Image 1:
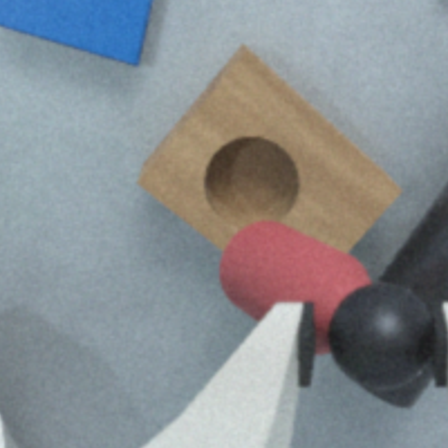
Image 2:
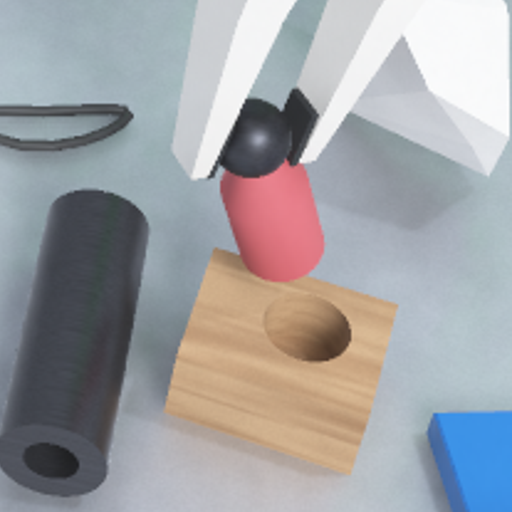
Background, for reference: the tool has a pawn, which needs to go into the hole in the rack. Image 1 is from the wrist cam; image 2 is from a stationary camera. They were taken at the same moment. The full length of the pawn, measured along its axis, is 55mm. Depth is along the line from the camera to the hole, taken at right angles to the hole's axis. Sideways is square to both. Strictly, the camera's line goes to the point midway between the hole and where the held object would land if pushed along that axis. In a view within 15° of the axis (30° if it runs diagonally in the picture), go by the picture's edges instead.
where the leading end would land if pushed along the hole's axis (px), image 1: (259, 249)
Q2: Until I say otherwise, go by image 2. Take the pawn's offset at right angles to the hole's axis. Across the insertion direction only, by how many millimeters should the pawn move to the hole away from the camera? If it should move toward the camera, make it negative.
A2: -10.1 mm
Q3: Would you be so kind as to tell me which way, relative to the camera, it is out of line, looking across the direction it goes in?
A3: Away from the camera
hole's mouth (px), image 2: (307, 327)
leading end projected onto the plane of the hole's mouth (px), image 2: (272, 282)
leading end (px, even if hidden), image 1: (263, 267)
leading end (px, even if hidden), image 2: (281, 246)
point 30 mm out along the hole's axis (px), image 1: (259, 219)
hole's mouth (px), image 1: (252, 184)
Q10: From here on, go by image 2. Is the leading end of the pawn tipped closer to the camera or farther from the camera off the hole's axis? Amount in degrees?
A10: farther, 15°
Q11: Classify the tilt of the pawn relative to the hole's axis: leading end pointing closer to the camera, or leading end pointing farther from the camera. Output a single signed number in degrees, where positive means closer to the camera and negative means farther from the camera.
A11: -15
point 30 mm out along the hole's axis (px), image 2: (331, 241)
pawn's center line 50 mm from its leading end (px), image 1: (393, 343)
